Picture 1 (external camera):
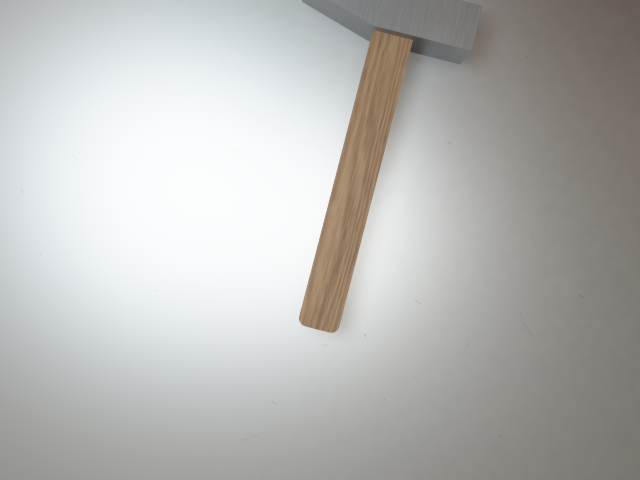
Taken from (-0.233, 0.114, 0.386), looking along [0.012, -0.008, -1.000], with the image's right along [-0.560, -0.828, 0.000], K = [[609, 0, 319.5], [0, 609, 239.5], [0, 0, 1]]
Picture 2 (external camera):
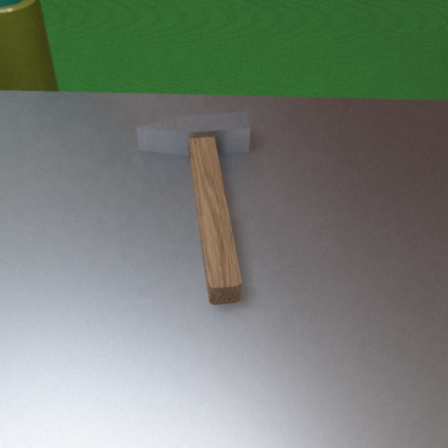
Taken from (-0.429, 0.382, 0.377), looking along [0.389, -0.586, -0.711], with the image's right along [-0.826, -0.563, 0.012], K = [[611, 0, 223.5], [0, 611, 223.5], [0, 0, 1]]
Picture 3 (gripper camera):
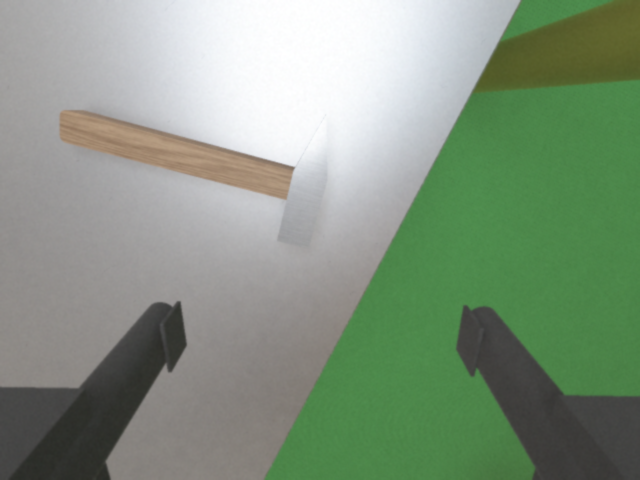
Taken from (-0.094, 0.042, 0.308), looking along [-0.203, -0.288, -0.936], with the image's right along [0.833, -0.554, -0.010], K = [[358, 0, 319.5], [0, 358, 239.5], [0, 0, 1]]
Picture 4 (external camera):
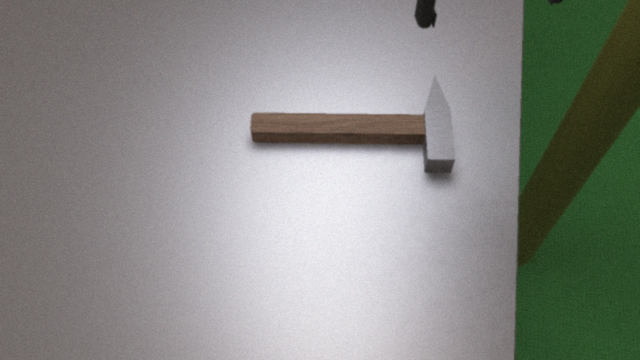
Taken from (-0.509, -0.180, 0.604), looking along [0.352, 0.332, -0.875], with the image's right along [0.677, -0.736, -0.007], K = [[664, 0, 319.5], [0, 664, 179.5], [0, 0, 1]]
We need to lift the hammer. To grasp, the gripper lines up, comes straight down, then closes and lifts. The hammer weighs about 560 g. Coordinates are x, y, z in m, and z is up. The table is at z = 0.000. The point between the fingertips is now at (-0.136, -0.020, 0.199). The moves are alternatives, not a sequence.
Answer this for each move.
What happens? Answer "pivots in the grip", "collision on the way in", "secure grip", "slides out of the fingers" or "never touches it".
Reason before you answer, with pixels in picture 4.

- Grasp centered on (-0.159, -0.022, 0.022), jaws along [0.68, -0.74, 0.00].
Open fingertips: (392, 144) and (488, 143)
Their height above the table: 0.022 m
Way in: clear.
The fingers overlap it by 0.006 m from their tips.
Width at the pads: 0.027 m
Once gripped, the pads press on it head-on.
Weight: about 560 g
Center of mass: (426, 130), 0.024 m horizontally from the middle of where it's gripped
The pads can hold that.
Answer: secure grip

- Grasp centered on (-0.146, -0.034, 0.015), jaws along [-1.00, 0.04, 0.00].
Open fingertips: (425, 175) and (486, 117)
Their height above the table: 0.015 m
Way in: clear.
The fingers overlap it by 0.012 m from their tips.
Width at the pads: 0.037 m
Once gripped, the pads press on it about 20° from head-on.
Weight: about 560 g
Center of mass: (426, 130), 0.037 m horizontally from the middle of where it's gripped
That's more twist than the pads can resist.
Answer: pivots in the grip

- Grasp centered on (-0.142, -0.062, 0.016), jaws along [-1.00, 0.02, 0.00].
Open fingertips: (450, 188) and (509, 128)
Their height above the table: 0.016 m
Way in: clear.
Between the pads: nothing. They close 0.006 m to the side of it.
Answer: never touches it

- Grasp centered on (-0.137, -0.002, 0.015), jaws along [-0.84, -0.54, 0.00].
Open fingertips: (433, 162) and (441, 85)
Their height above the table: 0.015 m
Way in: a finger hits the hammer at (437, 157).
Answer: collision on the way in

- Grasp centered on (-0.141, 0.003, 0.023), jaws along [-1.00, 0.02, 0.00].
Open fingertips: (401, 147) and (461, 90)
Their height above the table: 0.023 m
Way in: clear.
The fingers overlap it by 0.004 m from their tips.
Width at the pads: 0.049 m
Once gripped, the pads press on it about 5° from head-on.
Weight: about 560 g
Center of mass: (426, 130), 0.017 m horizontally from the middle of where it's gripped
The pads can hold that.
Answer: secure grip
